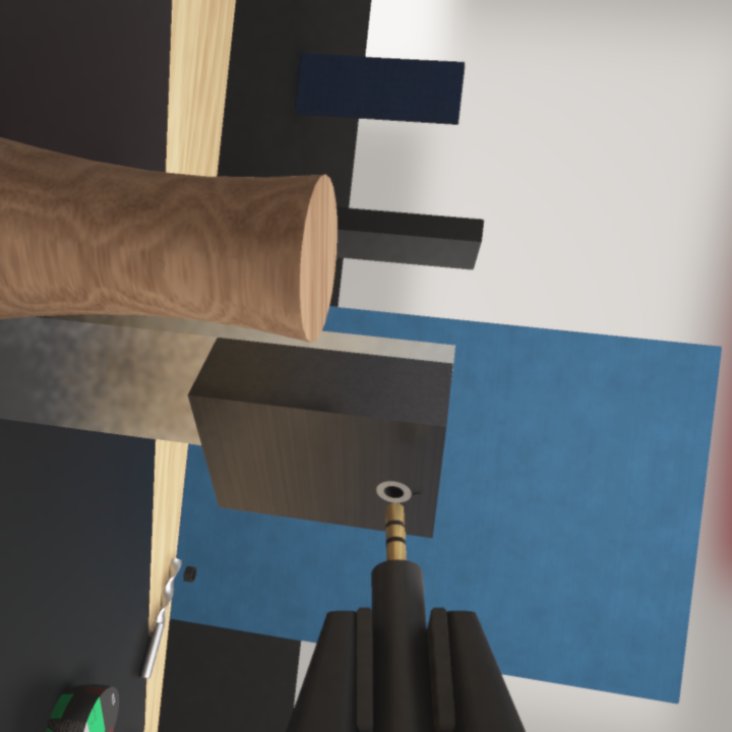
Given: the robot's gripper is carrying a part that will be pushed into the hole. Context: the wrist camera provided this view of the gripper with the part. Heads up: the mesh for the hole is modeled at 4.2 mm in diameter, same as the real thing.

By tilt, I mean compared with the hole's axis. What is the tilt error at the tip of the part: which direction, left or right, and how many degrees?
Left, 9°
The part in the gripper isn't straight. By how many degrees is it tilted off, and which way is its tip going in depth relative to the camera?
3°, tip away from the camera
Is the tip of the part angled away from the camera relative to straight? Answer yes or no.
yes
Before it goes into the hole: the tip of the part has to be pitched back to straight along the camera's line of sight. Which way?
Toward the lens
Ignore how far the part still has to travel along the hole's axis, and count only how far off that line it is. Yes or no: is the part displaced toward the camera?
Yes
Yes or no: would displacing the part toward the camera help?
No
